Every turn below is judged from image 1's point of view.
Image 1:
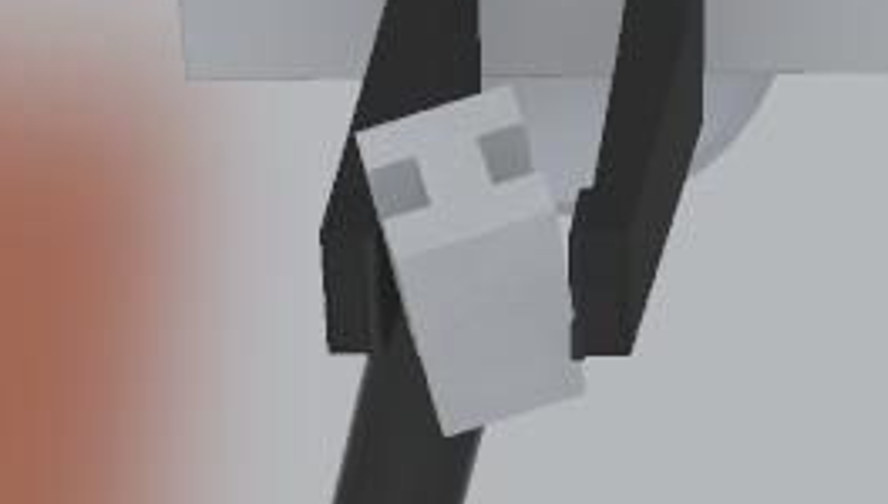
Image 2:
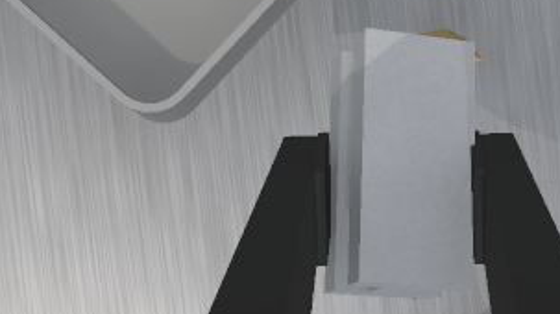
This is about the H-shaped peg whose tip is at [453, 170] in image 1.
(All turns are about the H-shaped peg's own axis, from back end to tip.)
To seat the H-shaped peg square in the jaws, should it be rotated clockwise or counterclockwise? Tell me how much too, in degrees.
clockwise, 20 deg

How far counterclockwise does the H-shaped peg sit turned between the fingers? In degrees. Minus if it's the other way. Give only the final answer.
20
